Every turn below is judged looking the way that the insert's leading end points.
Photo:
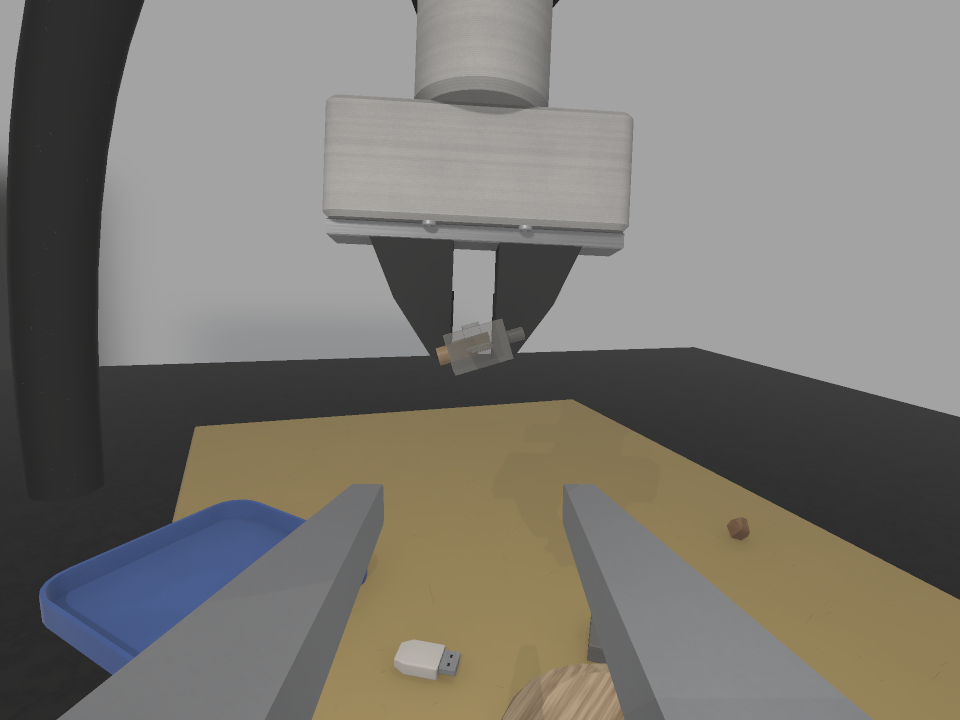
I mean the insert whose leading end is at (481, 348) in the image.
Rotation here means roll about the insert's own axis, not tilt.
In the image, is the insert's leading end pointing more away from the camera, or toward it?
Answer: toward
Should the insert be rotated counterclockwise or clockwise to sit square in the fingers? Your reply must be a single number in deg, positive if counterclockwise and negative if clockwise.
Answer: 18
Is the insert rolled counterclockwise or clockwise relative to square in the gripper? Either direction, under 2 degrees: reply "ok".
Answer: clockwise
